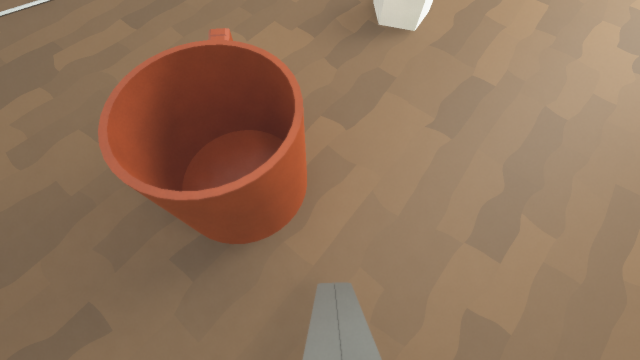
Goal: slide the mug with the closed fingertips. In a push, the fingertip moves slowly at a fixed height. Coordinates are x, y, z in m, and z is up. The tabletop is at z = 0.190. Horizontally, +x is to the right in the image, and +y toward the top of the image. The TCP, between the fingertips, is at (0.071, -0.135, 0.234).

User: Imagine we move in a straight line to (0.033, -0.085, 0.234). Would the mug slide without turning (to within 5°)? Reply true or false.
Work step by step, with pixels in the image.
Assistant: The push goes from (334, 285) to (258, 180).
In the image, it goes mostly up.
The center of mass is at (232, 150). Projected to the push's height, it's at (225, 138).
The push's line passes through the center of mass.
Pushing up, through the center of mass, slides it with almost no turn.
Answer: true

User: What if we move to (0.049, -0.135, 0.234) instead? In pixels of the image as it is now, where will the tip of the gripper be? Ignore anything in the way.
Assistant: (283, 285)

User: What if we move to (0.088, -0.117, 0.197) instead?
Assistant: (357, 258)

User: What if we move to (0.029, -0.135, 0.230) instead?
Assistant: (239, 286)

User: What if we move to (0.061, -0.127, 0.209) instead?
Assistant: (312, 272)

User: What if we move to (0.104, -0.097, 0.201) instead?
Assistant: (383, 222)
